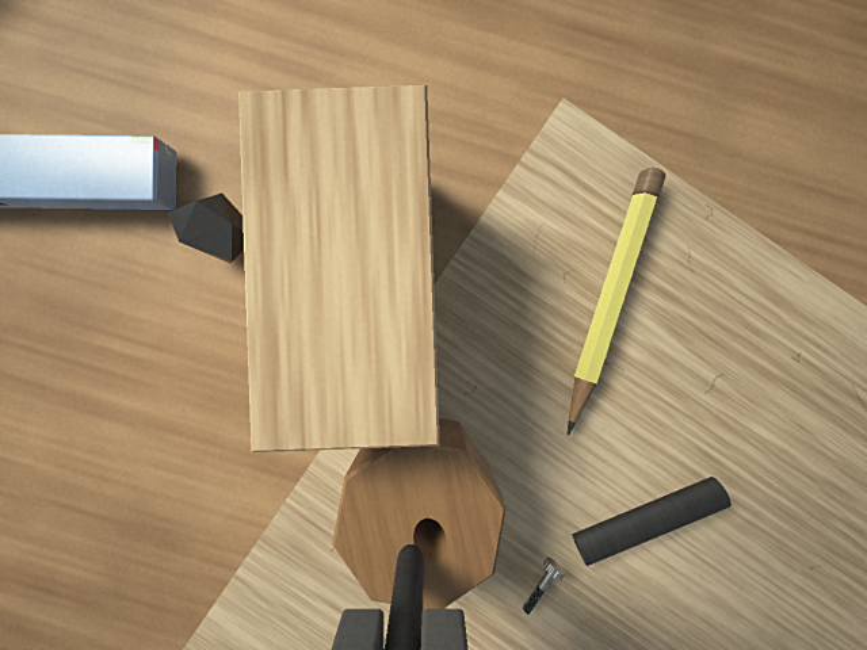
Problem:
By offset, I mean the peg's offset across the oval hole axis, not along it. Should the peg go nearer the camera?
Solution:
Yes
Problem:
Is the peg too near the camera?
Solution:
No
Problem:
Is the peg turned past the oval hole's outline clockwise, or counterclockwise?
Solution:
clockwise
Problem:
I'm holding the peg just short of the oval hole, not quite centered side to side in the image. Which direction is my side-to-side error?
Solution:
Leftward.
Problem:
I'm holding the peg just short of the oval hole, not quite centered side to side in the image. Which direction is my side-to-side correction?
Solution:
Rightward.
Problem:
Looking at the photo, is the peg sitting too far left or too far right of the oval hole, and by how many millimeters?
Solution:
Too far left, 5.1 mm
